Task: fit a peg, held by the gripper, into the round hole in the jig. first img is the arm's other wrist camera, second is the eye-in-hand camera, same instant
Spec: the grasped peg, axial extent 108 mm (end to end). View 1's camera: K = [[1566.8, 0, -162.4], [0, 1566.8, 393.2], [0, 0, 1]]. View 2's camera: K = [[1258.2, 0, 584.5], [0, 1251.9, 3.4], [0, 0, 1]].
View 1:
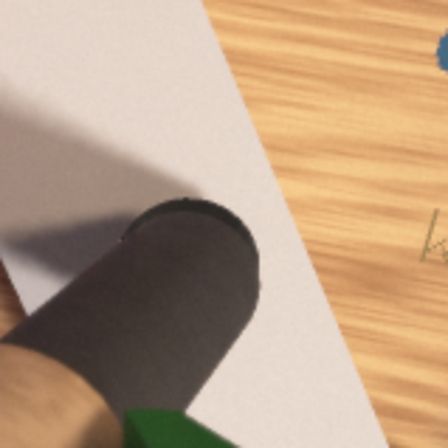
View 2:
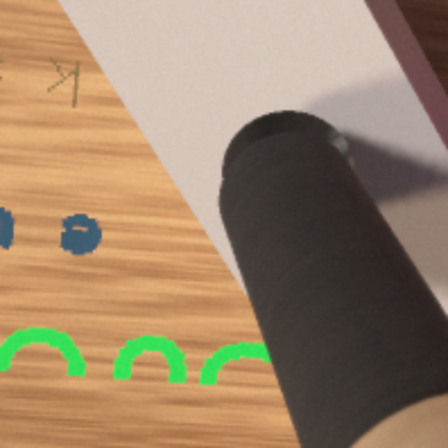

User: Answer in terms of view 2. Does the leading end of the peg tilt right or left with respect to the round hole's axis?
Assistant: Left
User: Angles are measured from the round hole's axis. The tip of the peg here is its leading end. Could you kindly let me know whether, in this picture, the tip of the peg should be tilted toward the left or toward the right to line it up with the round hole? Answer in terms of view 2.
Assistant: The tip should be tilted toward the right.
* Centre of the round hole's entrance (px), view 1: [186, 268]
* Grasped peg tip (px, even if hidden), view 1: [188, 281]
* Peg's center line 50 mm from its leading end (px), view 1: [91, 383]
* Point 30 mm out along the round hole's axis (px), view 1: [195, 326]
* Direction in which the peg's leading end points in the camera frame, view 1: [0.40, -0.28, 0.87]
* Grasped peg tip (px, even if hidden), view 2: [285, 190]
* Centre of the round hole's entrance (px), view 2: [288, 171]
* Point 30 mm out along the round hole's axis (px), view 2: [273, 254]
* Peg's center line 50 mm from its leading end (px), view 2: [364, 351]
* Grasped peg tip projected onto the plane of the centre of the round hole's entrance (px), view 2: [288, 171]
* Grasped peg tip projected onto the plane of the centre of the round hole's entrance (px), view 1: [186, 268]
